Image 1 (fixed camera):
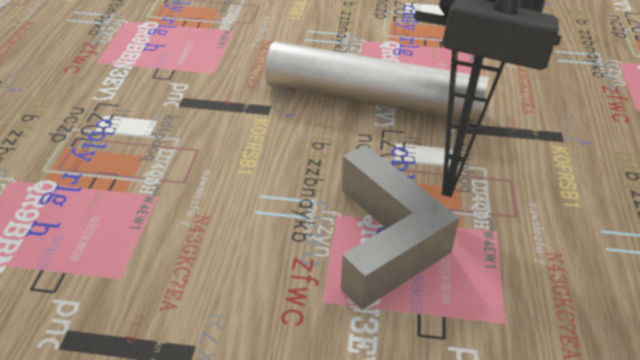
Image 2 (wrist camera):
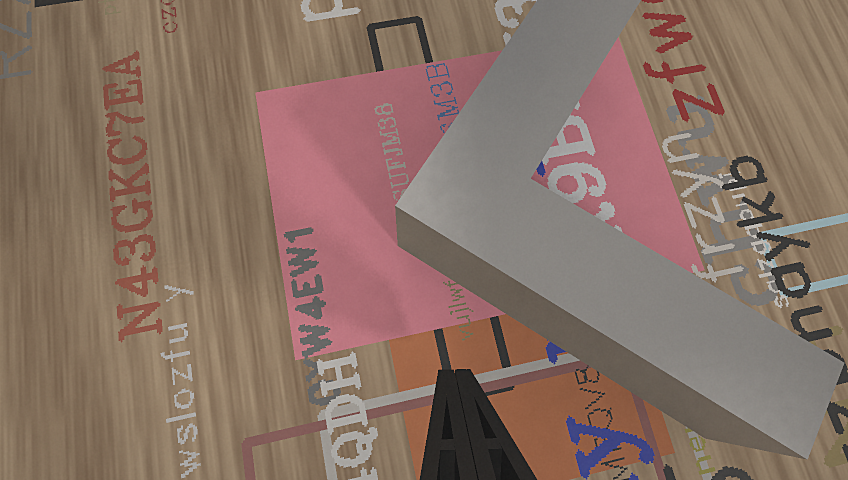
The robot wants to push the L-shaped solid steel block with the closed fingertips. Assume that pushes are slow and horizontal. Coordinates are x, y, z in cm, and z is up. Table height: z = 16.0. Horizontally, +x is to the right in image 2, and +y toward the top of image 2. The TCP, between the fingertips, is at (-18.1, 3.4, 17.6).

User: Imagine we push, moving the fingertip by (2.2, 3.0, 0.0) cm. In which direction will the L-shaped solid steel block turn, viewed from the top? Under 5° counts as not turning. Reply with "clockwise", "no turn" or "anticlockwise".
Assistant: no turn

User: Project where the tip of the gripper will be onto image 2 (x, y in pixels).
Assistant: (543, 253)
